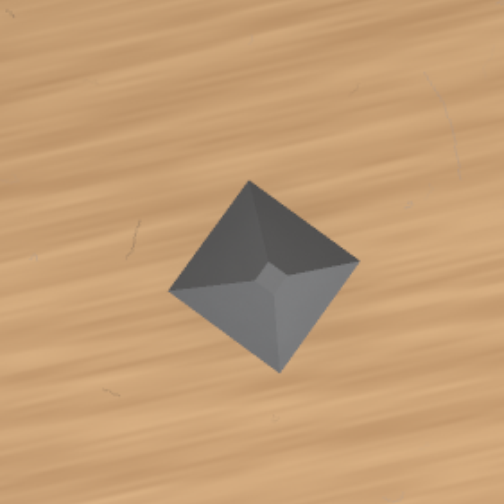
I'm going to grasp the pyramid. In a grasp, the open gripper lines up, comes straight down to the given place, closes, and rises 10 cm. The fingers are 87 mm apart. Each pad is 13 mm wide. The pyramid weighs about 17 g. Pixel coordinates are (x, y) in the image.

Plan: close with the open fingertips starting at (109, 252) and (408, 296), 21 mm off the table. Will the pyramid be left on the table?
Yes.
